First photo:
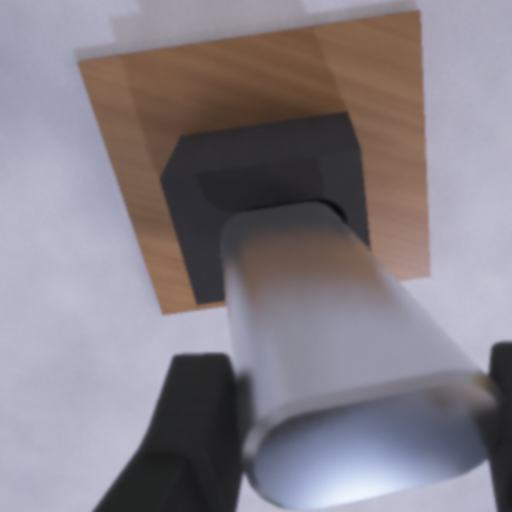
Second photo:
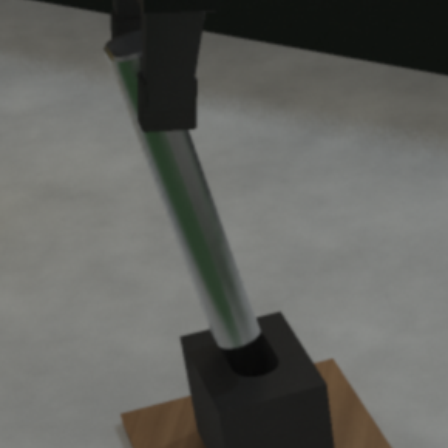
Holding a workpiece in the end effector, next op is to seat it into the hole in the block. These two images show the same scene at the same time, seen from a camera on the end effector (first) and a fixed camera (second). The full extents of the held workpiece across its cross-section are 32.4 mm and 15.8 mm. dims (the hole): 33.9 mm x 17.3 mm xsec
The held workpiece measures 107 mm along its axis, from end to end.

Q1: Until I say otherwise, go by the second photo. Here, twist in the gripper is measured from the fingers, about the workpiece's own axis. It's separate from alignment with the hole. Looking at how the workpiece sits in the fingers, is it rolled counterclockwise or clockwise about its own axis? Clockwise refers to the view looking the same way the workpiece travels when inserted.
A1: Counterclockwise
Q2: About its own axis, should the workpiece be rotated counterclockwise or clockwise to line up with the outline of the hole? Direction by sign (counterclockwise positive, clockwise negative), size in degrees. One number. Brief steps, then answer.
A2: Across its tip, its midline runs from [217, 337] to [252, 324]
Matched to the hole, that would run from [217, 338] to [252, 324]
So it's rolled about 2° clockwise
Answer: 2
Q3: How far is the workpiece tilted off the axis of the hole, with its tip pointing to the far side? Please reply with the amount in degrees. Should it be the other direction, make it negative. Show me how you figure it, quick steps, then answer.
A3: If it were straight, the workpiece would be seen about 59° from end-on
It's seen about 66° from end-on
Its back end leans 66 - 59 = 7° to the far side, so its tip points to the near side
Answer: -7
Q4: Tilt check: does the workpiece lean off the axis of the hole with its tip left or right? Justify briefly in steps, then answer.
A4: Tip at [235, 331]
50 mm back along its center line: [188, 204]
If it were straight, that would be at [214, 205]
The difference has a component of 26.0 px left
At about 2.97 px/mm, that's 26.0 / 2.97 = 8.8 mm
Its back end leans asin(8.8 / 50) = 10° that way, so its tip points right
Answer: Right
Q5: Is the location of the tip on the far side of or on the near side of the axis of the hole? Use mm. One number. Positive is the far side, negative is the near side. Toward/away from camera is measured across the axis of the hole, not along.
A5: -2.9
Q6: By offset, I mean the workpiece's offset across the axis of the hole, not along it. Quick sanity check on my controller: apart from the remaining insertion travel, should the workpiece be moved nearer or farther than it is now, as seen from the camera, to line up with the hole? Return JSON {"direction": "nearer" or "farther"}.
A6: {"direction": "farther"}
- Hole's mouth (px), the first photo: [290, 231]
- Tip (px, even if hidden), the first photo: [280, 235]
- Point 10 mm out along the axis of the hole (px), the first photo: [290, 246]
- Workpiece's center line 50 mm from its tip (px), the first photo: [308, 294]
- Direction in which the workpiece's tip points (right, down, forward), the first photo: [-0.20, -0.43, 0.88]
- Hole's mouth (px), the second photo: [248, 352]
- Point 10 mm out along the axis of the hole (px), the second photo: [245, 329]
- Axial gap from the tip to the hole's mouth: 11.7 mm
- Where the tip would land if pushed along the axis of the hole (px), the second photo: [239, 358]
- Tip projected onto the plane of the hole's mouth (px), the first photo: [280, 219]
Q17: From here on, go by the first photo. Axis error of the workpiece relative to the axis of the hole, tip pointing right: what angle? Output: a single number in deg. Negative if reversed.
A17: -7
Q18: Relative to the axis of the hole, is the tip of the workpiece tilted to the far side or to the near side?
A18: Far side
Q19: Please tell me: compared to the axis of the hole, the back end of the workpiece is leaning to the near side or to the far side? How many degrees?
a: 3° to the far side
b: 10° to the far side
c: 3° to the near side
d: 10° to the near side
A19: d
